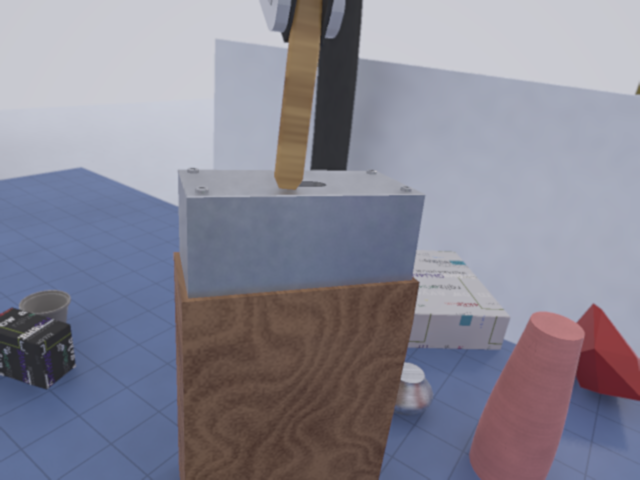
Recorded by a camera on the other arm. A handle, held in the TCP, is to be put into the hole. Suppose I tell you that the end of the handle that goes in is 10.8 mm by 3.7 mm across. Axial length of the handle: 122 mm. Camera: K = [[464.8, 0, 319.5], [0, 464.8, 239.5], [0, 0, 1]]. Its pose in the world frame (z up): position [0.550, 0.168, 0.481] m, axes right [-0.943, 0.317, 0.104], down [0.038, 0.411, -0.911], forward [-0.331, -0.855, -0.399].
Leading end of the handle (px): (287, 188)
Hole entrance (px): (305, 184)
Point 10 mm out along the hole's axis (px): (307, 158)
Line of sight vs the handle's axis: 82°
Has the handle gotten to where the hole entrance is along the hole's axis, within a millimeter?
Yes
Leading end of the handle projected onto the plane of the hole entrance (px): (287, 190)
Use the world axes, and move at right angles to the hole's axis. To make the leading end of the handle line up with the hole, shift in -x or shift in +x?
-x
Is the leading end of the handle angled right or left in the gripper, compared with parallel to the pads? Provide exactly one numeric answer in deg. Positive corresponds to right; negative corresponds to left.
-5
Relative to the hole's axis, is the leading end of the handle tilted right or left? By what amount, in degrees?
Left, 3°
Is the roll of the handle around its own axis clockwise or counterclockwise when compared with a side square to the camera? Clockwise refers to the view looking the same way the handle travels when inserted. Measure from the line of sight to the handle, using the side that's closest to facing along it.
Counterclockwise
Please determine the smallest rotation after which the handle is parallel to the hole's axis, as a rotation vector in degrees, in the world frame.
[-4, 5, 0]
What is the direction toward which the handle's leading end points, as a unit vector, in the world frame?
[0.08, 0.15, -0.99]
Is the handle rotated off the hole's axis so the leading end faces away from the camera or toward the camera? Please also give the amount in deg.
Toward, 6°
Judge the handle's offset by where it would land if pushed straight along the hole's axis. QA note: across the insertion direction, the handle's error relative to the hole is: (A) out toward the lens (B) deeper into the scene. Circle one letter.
A
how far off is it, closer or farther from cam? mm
closer, 11.8 mm
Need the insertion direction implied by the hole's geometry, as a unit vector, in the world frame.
[0.00, 0.08, -1.00]
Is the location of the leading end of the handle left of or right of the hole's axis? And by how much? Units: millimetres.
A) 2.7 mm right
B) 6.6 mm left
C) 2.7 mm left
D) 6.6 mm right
B
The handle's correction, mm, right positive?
6.6 mm
